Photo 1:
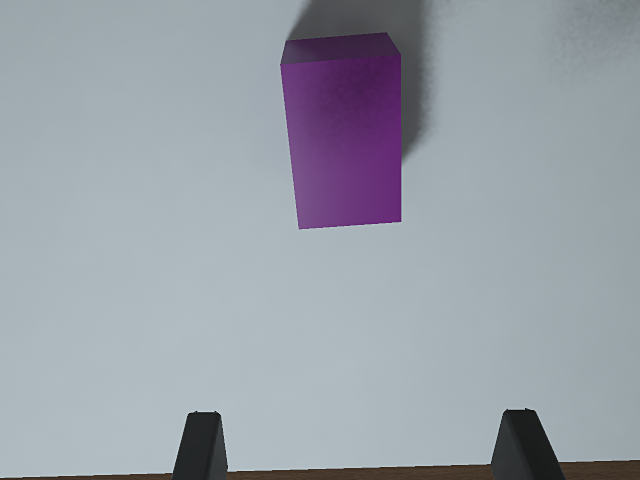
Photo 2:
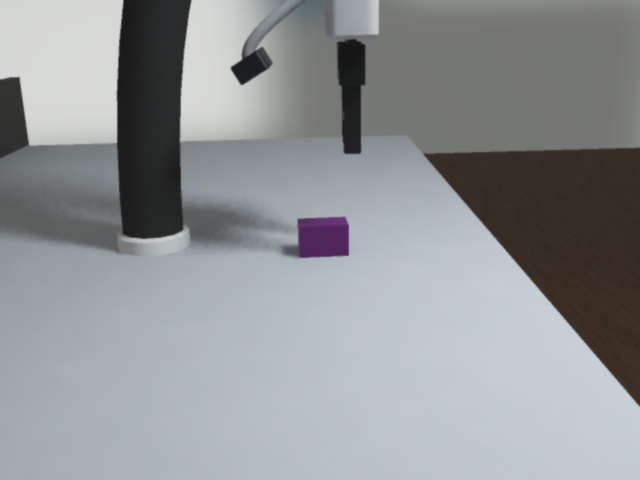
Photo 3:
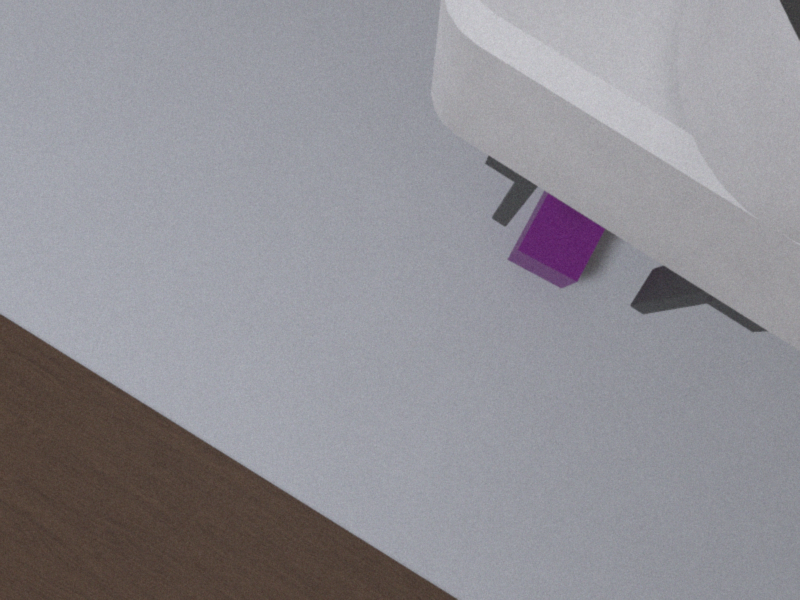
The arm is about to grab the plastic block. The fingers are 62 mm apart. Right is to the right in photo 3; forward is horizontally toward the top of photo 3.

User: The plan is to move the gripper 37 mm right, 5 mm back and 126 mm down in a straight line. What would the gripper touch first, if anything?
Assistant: The plastic block
